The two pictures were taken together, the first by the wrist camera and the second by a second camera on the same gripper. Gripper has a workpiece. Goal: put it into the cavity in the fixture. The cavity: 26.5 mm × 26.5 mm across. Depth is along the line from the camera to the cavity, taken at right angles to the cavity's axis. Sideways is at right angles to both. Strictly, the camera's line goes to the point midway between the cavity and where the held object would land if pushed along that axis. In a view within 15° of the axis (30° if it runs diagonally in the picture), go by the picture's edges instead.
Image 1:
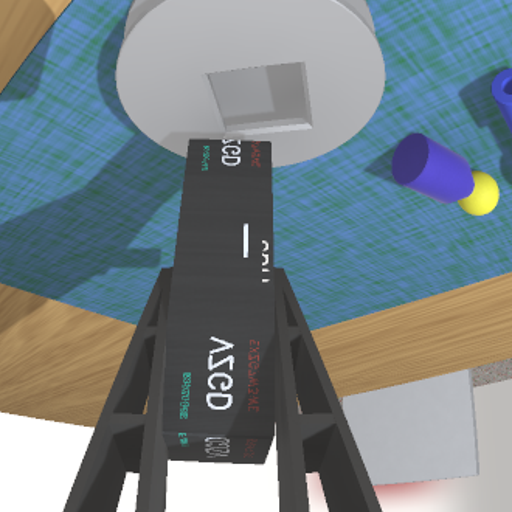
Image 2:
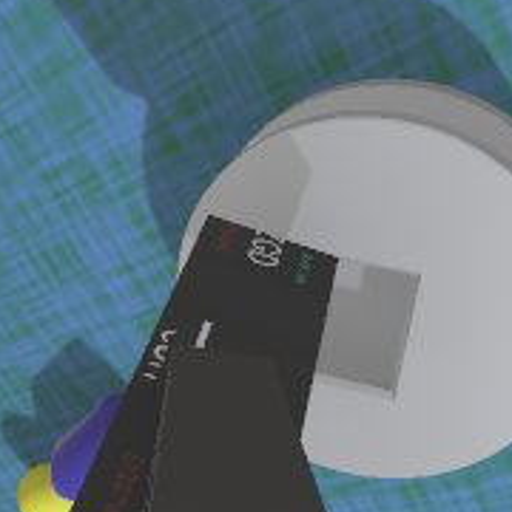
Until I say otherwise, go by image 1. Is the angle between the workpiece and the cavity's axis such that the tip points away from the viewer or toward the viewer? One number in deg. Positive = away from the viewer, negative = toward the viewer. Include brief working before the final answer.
Tip at [229, 167]
50 mm back along its center line: [222, 309]
If it were straight, that would be at [227, 322]
The difference has a component of 10.7 px toward the viewer
At about 1.37 px/mm, that's 10.7 / 1.37 = 7.8 mm
Its tail end leans asin(7.8 / 50) = 9° that way, so its tip points away from the viewer
So: 9
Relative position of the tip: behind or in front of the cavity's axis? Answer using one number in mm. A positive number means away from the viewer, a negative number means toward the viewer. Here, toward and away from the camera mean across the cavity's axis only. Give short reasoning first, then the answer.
Image 1: tip at [229, 167], cavity at [260, 102]
Image 2: tip at [255, 290], cavity at [334, 324]
Let g be the gap along the axis, d the offset away from image 1's camera, and s the offset to the right in image 1
s ≈ -9.5 mm
In image 1 it looks 19.8 mm out along the axis: 0.72 g + 0.69 d + 0.03 s = 19.8
In image 2 it looks -15.6 mm across the axis (right is positive): -0.99 d + 0.11 s = -15.6
Solving: g = 13.8 mm, d = 14.7 mm
So: 14.7
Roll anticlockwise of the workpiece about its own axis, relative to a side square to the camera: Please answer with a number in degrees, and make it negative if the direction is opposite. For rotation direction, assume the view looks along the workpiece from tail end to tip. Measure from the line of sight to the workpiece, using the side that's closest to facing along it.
1
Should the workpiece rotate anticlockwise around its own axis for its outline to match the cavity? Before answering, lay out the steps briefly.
Across its tip, its midline runs from [192, 166] to [266, 169]
Matched to the cavity, that would run from [193, 172] to [266, 163]
So it's rolled about 12° clockwise
So: Yes
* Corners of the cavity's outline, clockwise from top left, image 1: [206, 77], [300, 65], [308, 126], [226, 135]
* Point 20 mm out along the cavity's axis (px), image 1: [262, 154]
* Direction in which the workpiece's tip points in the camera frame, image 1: [0.04, -0.86, 0.50]
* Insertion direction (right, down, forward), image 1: [0.02, -0.93, 0.36]
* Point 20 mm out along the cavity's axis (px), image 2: [306, 378]
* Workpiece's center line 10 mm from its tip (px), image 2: [245, 319]
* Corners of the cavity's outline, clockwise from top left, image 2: [276, 250], [413, 278], [389, 394], [265, 364]
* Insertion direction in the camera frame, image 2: [0.36, -0.60, 0.71]
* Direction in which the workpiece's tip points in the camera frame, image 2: [0.21, -0.64, 0.74]
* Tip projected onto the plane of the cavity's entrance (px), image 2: [278, 257]
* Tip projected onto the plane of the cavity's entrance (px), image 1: [230, 133]
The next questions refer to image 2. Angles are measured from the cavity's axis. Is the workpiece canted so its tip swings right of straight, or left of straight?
Left
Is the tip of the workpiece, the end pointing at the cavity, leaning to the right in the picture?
No
